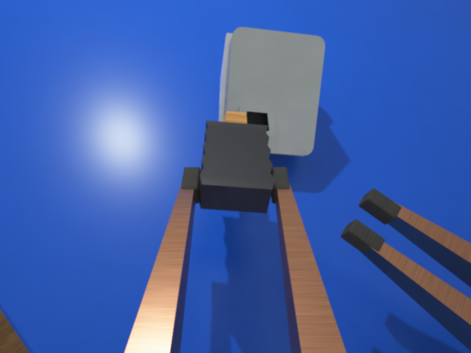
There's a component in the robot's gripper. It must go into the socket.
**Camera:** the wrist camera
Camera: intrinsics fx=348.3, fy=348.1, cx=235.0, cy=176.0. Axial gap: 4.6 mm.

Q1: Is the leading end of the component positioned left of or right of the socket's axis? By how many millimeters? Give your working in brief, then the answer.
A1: Tip at (235, 118), socket at (256, 121)
Gap along the axis ≈ 4.6 mm
Pushed straight in, it lands at (234, 118)
Its miss has a component of 21.7 px left
Scale that way ≈ 1.56 px/mm
Offset = 21.7 / 1.56 = 13.9 mm
So: 13.9 mm left
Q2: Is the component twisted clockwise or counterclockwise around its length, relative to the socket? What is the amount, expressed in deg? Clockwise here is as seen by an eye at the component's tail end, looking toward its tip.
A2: 1° counterclockwise
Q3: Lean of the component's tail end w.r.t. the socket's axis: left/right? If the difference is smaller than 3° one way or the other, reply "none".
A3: left
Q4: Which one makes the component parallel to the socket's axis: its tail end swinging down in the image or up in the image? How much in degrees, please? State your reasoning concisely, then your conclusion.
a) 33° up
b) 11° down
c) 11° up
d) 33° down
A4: Tip at (235, 118)
50 mm back along its center line: (235, 171)
If it were straight, that would be at (246, 116)
The difference has a component of 55.4 px down in the image
At about 2.02 px/mm, that's 55.4 / 2.02 = 27.4 mm
Its tail end leans asin(27.4 / 50) = 33° that way, so its tip points up in the image
So: a
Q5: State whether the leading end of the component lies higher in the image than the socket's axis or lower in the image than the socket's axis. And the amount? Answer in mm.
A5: 1.5 mm higher
